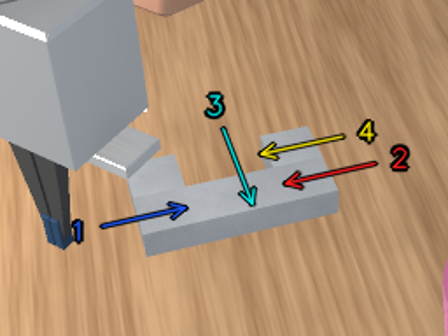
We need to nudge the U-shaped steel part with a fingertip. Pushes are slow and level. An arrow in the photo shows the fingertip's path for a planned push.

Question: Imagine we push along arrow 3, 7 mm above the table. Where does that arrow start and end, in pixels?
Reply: From (223, 128) to (252, 203)

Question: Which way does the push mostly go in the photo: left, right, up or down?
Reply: down

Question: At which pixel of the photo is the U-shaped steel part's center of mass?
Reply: (232, 193)

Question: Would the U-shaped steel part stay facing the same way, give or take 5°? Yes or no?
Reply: No
